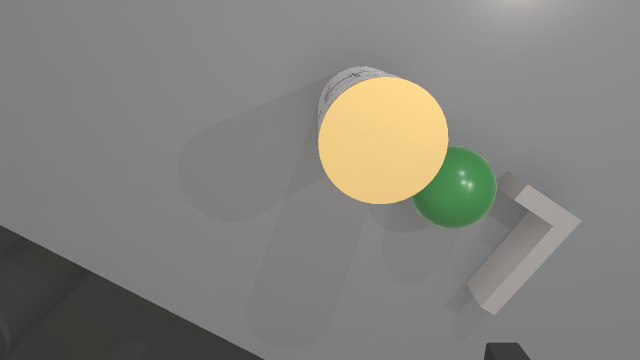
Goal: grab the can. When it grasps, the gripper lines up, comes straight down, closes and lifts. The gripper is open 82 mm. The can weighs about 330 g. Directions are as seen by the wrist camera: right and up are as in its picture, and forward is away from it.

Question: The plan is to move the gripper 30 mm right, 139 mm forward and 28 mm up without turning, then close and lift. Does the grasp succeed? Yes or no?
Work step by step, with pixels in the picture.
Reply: Open fingertips: [299, 207] and [437, 207]
Their height above the table: 100 mm
Way in: clear.
Between the pads: nothing. They close 6 mm to the side of it.
Answer: No

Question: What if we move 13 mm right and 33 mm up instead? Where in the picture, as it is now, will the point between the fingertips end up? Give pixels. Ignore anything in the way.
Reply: [371, 223]

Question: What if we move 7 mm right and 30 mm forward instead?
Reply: [341, 317]

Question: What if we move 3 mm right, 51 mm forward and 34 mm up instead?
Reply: [327, 206]
